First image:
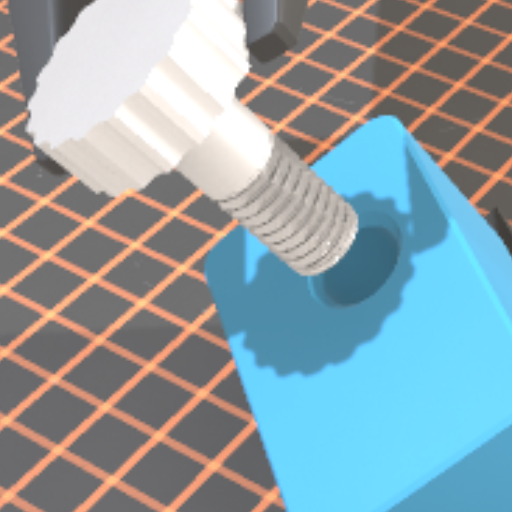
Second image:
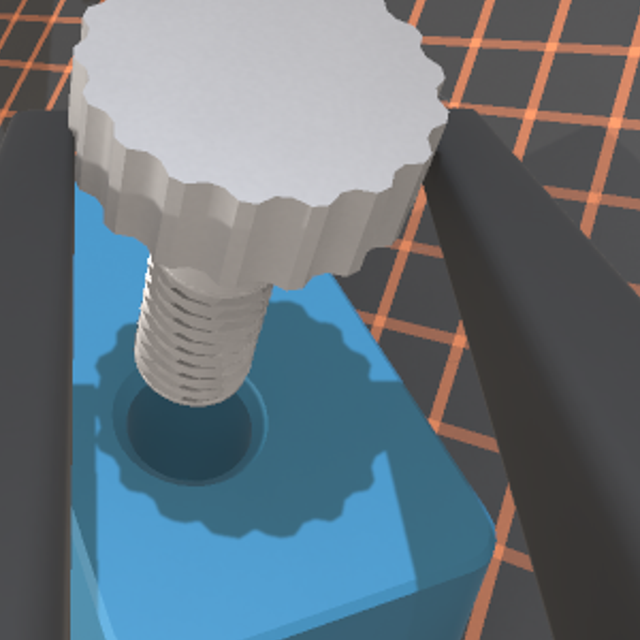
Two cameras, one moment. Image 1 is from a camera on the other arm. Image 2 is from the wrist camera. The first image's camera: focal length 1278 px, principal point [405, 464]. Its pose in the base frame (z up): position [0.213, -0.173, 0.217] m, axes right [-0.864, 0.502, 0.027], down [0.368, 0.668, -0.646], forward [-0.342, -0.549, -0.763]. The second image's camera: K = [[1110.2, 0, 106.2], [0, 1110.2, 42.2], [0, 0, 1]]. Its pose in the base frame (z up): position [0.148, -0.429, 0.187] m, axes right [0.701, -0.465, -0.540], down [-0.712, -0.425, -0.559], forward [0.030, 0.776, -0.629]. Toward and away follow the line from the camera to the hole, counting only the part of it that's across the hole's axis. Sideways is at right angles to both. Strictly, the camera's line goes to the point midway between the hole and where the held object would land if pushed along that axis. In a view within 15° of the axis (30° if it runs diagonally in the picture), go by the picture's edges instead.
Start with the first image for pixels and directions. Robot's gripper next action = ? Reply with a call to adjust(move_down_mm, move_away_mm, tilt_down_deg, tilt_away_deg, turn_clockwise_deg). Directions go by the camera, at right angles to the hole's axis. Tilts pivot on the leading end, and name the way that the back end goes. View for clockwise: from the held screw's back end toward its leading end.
adjust(-1.2, 2.1, -1, -7, 0)
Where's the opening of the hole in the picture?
[354, 259]
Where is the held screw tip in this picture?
[326, 241]
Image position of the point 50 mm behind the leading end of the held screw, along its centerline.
[125, 60]
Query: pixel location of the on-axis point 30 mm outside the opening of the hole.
[258, 168]
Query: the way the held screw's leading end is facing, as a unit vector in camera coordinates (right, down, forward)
[0.59, 0.45, 0.67]
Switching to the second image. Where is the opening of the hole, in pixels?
[189, 415]
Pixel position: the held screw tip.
[190, 356]
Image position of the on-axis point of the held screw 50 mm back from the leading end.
[255, 86]
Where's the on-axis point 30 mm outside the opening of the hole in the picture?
[201, 264]
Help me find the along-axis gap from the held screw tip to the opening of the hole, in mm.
9.7 mm
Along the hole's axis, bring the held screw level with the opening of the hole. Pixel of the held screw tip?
[187, 401]
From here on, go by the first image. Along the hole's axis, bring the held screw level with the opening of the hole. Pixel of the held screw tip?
[355, 269]
